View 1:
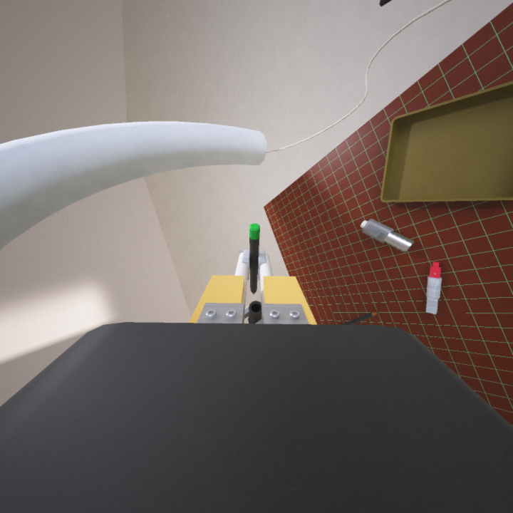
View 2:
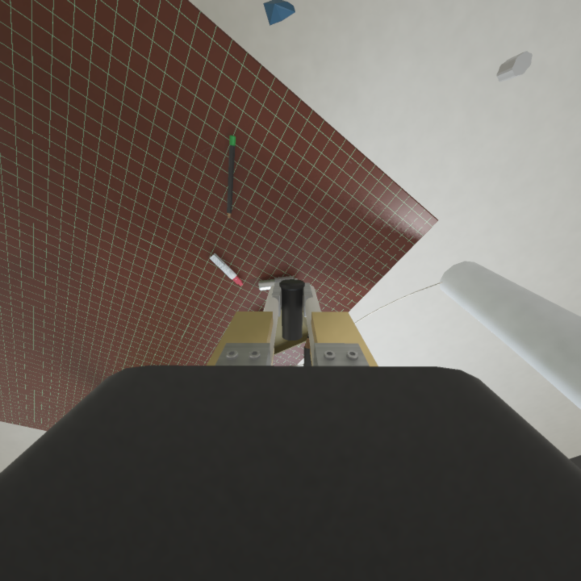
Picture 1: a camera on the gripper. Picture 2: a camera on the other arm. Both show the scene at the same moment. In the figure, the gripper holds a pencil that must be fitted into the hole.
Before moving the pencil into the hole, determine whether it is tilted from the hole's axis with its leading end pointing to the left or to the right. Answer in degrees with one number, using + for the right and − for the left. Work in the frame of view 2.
0.0
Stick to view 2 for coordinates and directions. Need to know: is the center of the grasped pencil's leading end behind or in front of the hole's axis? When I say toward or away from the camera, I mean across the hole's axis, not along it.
Behind
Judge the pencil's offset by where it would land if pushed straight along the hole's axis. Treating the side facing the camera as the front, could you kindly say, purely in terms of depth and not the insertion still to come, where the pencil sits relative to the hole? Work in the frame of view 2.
Behind it
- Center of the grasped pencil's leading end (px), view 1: (253, 294)
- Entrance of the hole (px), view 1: (255, 307)
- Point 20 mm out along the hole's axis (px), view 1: (256, 300)
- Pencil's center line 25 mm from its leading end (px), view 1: (253, 284)
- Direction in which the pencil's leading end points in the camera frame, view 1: [-0.02, 0.60, 0.80]
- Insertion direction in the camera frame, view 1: [-0.02, 0.60, 0.80]
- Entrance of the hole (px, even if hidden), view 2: (292, 335)
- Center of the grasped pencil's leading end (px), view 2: (308, 334)
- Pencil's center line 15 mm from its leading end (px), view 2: (308, 350)
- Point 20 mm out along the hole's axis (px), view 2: (292, 357)
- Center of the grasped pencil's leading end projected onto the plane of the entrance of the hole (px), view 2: (308, 332)
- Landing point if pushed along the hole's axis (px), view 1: (253, 295)
